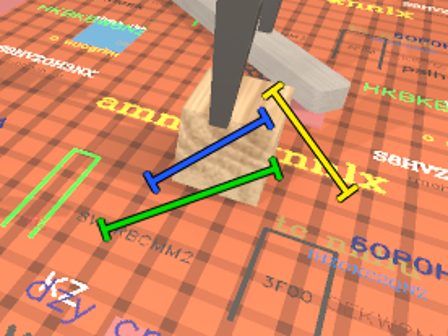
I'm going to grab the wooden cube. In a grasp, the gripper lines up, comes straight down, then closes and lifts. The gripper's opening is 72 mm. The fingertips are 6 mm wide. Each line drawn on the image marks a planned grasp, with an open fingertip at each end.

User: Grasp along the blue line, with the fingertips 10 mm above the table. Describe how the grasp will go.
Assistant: It's held firmly, and lifts cleanly.
